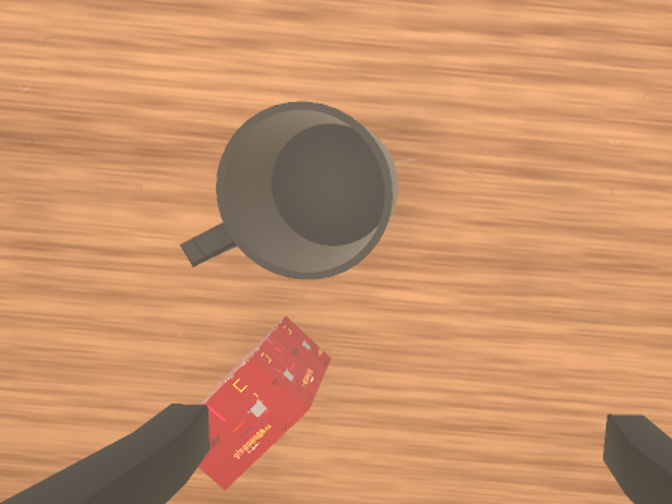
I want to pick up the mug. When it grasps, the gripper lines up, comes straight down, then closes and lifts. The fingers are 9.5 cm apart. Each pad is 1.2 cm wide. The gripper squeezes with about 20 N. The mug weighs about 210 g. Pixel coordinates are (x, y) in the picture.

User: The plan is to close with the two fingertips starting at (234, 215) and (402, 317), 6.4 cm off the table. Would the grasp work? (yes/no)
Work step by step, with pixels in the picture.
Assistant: Way in: a finger hits the mug at (221, 212).
Answer: no
